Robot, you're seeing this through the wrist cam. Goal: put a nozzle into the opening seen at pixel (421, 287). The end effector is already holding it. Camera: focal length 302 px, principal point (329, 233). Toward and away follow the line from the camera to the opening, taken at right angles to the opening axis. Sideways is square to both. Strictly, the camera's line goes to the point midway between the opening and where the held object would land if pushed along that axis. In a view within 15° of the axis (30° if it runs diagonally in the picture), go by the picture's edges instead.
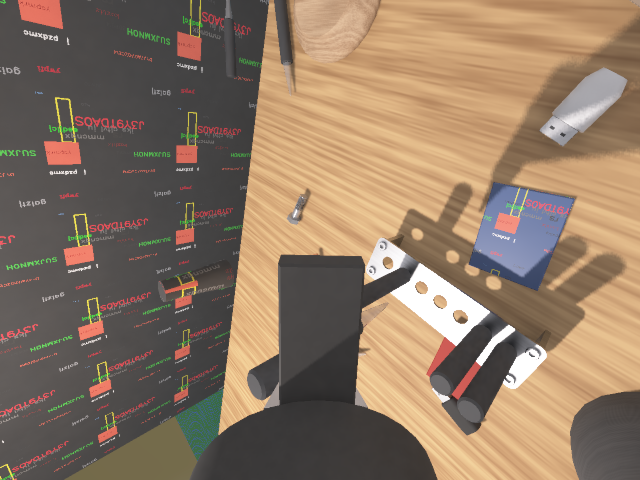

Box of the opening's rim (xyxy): [415, 281, 428, 294]
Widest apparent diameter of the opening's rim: 15 px
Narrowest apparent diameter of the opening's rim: 12 px
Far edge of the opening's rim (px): (416, 290)
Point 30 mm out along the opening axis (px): (397, 303)
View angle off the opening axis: 34 degrees
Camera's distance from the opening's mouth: 21.2 cm
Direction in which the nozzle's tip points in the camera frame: [0.68, -0.17, 0.71]
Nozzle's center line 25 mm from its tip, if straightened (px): (359, 320)
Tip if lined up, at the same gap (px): (385, 310)
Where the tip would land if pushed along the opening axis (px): (423, 281)
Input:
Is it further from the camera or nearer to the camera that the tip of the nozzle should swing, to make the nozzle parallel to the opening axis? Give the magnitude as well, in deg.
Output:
0 degrees
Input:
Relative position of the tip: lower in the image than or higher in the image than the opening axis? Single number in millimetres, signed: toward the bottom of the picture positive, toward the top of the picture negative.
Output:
-2.7
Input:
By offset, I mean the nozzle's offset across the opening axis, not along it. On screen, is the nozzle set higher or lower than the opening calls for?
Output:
higher
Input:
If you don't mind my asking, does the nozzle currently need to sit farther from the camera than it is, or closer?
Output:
farther
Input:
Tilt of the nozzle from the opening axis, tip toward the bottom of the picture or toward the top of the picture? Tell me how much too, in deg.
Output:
0 degrees
